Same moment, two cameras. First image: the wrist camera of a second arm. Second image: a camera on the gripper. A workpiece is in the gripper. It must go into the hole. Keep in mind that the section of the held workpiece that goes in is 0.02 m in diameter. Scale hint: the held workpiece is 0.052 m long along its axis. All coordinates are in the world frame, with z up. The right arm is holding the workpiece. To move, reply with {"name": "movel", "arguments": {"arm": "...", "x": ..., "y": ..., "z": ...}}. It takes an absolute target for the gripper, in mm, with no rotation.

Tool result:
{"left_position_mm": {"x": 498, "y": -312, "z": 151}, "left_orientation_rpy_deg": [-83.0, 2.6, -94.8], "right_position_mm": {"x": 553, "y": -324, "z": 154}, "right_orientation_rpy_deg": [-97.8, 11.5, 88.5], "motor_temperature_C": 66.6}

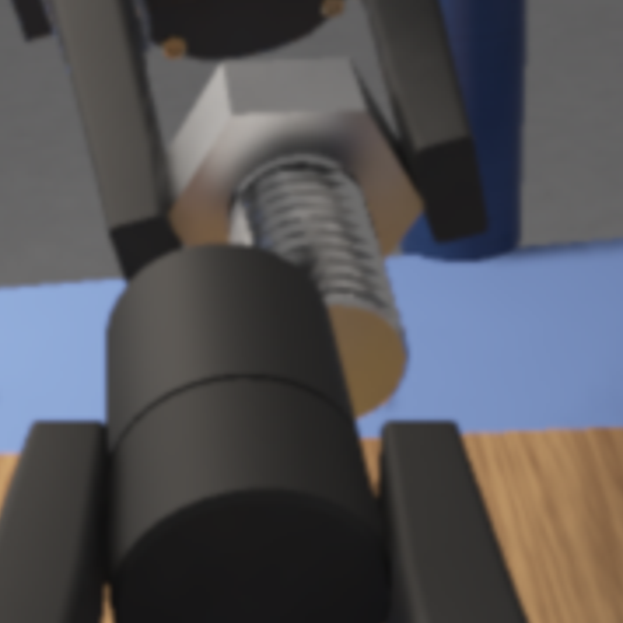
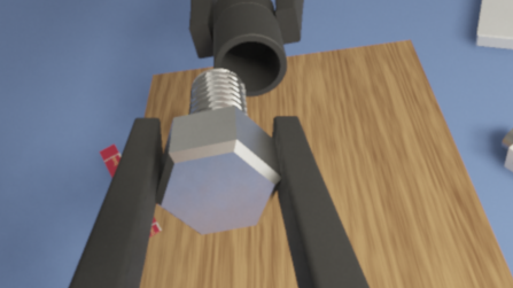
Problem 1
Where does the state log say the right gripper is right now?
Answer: {"x": 553, "y": -324, "z": 154}
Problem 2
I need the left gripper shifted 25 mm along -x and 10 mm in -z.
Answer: {"name": "movel", "arguments": {"arm": "left", "x": 473, "y": -312, "z": 141}}
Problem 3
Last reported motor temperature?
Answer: 66.6 C
